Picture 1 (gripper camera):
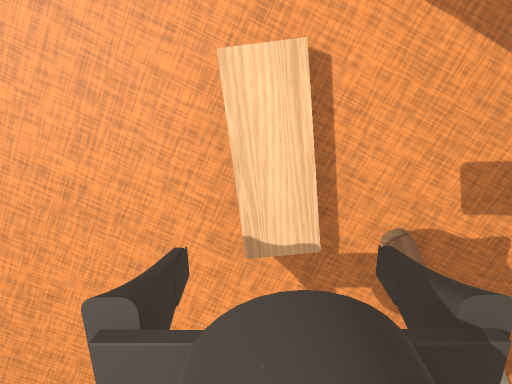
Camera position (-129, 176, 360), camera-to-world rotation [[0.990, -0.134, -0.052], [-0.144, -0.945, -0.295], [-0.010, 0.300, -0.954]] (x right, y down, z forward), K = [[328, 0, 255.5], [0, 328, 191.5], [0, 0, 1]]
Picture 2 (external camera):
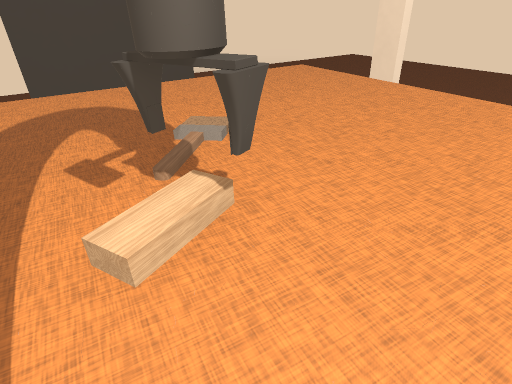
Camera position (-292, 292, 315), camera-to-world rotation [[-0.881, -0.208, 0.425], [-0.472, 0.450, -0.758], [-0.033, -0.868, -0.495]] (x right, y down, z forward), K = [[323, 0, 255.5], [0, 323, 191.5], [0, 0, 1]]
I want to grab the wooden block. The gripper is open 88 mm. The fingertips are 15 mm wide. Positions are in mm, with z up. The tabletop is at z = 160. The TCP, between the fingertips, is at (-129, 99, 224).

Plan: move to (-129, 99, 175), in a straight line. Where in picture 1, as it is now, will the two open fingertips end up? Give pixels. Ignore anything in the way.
(204, 221) and (349, 220)

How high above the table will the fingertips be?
15 mm

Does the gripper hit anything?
No.
